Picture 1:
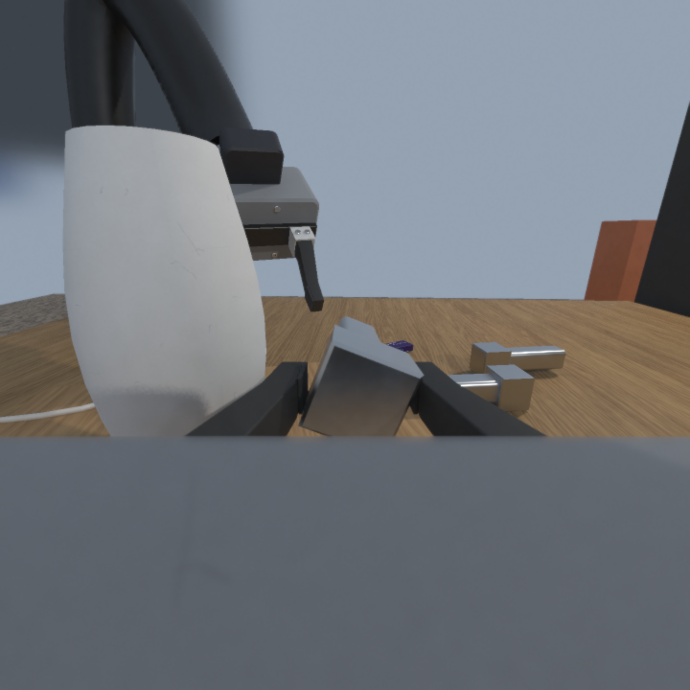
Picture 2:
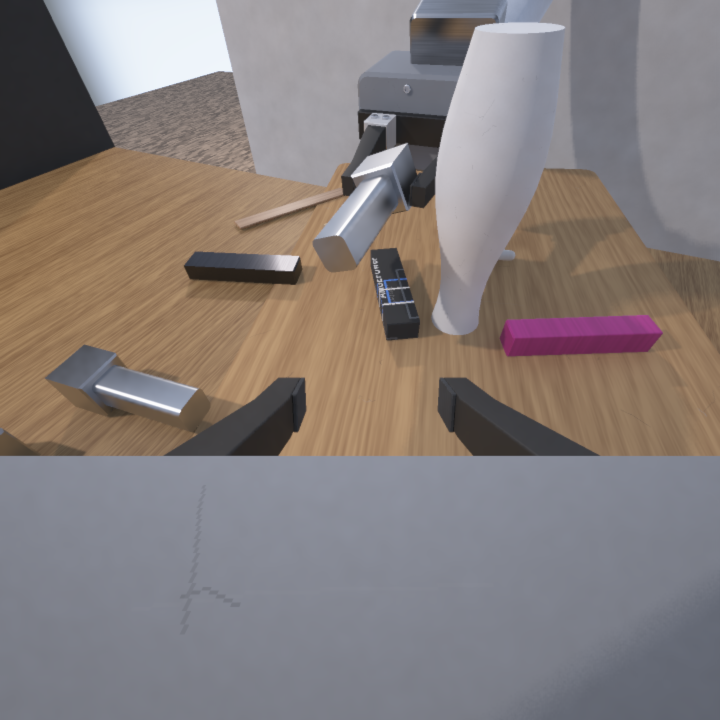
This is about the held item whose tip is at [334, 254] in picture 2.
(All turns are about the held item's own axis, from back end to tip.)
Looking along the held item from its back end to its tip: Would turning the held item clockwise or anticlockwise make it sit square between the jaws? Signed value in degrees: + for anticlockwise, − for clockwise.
22
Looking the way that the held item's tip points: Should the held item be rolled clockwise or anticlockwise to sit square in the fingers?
anticlockwise
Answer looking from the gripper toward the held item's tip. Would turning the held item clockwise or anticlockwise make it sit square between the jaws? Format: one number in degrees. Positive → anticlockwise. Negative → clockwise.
22
